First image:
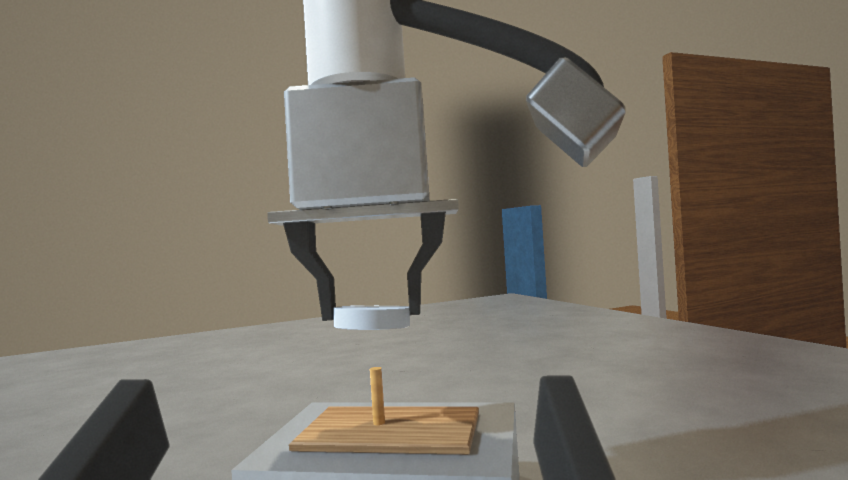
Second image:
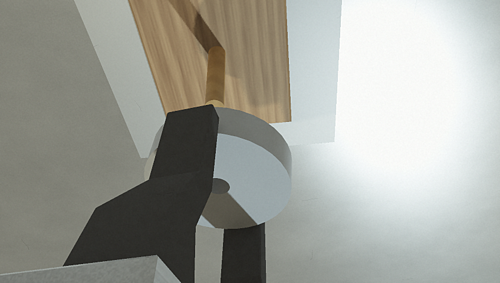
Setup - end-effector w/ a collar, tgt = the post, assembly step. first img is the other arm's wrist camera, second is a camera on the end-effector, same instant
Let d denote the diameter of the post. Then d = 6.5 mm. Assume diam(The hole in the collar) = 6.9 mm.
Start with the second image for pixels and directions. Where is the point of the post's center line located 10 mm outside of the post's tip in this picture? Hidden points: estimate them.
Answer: [213, 128]

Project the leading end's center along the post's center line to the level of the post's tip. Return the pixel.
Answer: [223, 104]

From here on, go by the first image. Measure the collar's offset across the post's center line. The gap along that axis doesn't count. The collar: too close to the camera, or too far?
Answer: Too close

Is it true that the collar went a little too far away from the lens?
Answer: No

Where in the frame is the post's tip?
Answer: [375, 368]

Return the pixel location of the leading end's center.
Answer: [372, 326]

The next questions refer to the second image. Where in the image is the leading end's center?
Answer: [222, 159]

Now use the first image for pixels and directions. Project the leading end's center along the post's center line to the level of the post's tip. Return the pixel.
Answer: [375, 370]

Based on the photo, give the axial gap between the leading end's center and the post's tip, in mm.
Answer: 24 mm

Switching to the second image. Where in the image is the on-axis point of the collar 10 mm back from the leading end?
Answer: [217, 186]

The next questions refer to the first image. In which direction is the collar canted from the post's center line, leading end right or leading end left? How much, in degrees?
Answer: left, 4°

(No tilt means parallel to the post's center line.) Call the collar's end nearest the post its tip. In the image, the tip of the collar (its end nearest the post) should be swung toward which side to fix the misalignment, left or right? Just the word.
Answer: right

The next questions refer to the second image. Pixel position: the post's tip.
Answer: [214, 107]

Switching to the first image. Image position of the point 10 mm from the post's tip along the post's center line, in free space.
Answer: [374, 350]

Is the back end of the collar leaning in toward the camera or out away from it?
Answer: away
